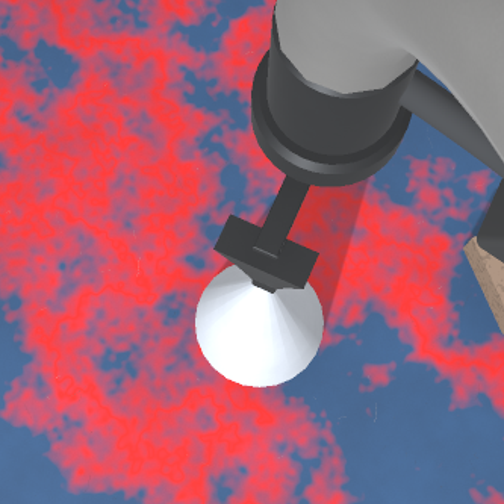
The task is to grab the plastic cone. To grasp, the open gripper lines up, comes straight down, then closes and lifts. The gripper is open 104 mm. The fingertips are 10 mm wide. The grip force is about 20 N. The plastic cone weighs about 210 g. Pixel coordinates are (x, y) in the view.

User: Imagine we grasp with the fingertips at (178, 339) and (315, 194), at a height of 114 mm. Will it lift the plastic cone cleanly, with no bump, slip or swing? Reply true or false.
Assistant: false
